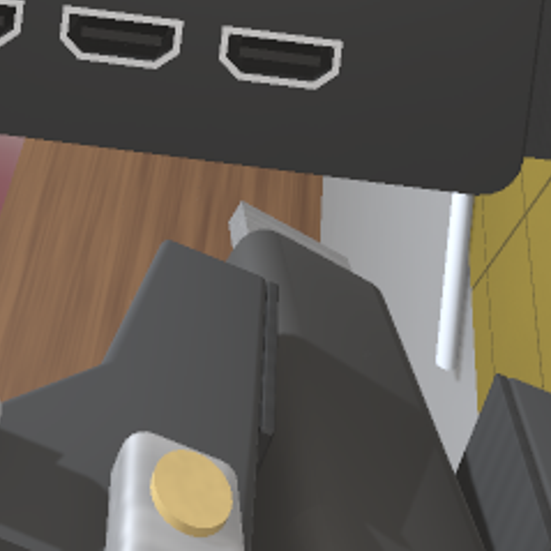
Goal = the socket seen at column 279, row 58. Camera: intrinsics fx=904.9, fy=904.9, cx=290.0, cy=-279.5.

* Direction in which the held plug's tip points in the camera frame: [-0.16, -0.02, 0.99]
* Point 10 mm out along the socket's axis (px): (278, 89)
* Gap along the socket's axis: 25 mm
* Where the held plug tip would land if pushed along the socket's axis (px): (285, 140)
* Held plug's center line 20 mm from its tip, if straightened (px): (281, 379)
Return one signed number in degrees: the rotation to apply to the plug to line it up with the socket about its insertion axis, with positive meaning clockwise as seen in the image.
-25.2
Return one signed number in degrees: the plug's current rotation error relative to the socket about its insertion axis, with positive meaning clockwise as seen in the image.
25.2
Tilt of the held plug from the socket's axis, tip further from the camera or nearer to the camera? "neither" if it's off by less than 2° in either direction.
neither
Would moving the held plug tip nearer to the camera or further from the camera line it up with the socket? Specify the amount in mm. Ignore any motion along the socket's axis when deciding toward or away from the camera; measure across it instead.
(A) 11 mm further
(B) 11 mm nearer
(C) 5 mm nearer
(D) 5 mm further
B
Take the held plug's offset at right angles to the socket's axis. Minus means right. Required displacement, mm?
1 mm
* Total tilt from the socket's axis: 9.4°
